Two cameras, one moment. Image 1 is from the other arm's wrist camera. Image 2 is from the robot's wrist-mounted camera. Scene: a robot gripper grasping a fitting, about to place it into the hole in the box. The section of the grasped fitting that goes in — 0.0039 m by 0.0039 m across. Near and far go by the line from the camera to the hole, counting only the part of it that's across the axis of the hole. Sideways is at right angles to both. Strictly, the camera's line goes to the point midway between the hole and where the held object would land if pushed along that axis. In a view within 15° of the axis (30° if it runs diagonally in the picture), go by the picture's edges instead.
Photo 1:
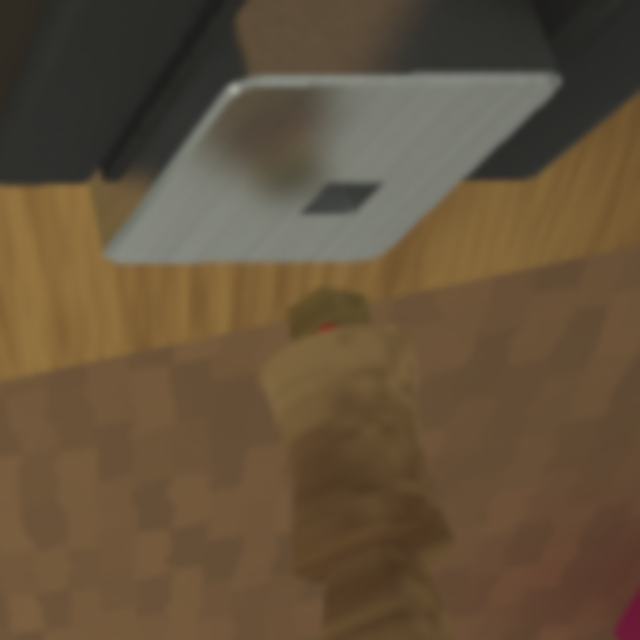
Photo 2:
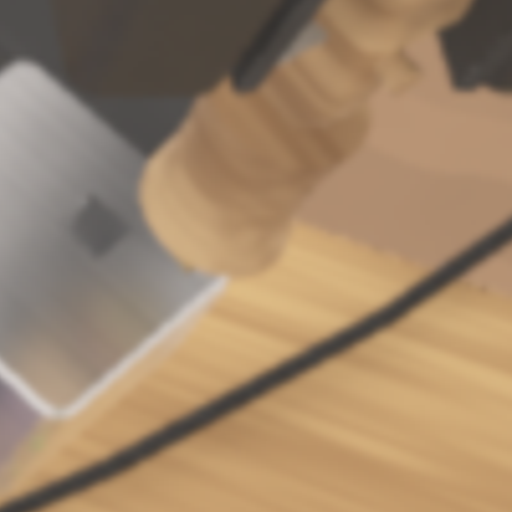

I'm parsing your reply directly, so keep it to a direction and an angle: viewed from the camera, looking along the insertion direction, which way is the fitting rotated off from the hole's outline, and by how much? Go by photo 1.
clockwise 13°
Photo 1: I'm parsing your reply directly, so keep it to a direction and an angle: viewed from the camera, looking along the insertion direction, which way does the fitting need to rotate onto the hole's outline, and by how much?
counterclockwise 13°
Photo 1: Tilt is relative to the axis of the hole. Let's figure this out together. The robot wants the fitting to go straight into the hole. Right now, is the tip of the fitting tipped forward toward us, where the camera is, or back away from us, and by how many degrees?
Back away from us, 5 degrees.
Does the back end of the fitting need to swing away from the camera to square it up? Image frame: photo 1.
Yes
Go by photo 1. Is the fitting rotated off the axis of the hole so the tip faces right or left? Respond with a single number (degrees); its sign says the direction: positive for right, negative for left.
4
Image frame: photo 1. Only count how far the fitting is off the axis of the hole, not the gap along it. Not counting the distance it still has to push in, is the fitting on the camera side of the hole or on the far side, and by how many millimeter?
On the far side, 6 mm.
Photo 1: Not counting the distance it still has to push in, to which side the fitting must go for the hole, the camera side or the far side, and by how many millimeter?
To the camera side, 6 mm.
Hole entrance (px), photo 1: (341, 198)
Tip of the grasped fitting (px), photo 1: (325, 301)
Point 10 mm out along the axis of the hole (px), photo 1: (374, 311)
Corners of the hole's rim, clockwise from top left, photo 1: (327, 183), (384, 182), (354, 213), (299, 214)
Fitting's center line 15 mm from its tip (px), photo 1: (355, 470)
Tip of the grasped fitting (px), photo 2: (193, 242)
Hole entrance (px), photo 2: (94, 227)
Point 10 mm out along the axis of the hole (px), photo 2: (140, 160)
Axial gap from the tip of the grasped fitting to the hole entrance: 5 mm
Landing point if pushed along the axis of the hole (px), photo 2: (166, 276)
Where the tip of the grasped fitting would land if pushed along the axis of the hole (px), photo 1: (309, 243)
